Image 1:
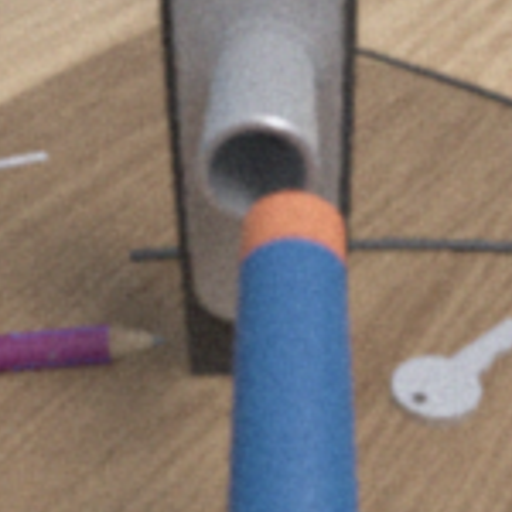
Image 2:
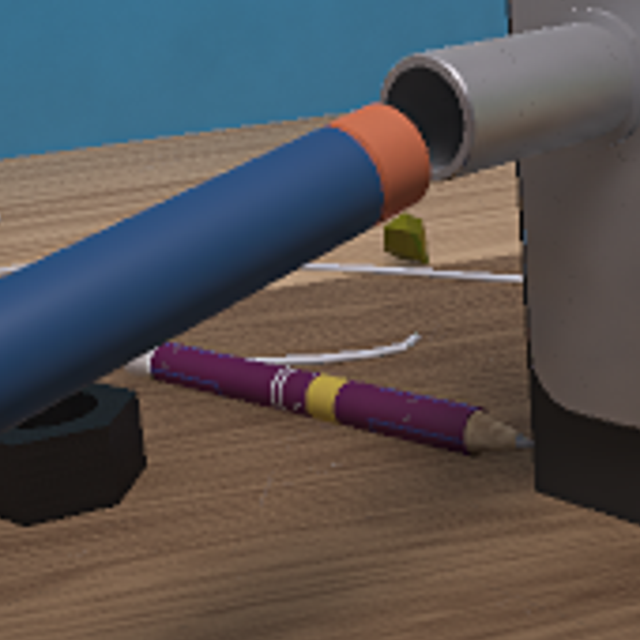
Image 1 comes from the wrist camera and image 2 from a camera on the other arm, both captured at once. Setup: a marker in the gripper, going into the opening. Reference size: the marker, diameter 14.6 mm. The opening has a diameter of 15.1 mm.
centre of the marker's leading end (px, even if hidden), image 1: (292, 228)
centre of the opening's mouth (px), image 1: (257, 173)
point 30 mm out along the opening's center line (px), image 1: (249, 289)
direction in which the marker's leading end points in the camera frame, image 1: [0.00, -0.82, 0.58]
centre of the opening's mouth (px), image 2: (423, 119)
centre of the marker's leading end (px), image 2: (394, 153)
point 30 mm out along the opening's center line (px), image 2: (261, 158)
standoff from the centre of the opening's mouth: 11.7 mm
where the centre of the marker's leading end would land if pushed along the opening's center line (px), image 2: (452, 138)
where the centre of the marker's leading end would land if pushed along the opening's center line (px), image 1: (292, 187)
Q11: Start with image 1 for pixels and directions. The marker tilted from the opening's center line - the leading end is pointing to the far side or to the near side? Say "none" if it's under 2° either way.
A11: near side
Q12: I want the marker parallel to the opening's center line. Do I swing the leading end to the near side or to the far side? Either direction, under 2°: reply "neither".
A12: far side
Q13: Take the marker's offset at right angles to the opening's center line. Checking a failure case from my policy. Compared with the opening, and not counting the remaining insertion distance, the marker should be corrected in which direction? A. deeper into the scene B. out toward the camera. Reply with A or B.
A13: B
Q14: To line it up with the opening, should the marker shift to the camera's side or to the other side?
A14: the camera's side
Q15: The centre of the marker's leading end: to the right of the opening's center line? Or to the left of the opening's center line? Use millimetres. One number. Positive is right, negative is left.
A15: 5.4
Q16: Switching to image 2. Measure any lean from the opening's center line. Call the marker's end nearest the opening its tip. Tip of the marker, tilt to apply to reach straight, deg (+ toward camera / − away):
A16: -2°
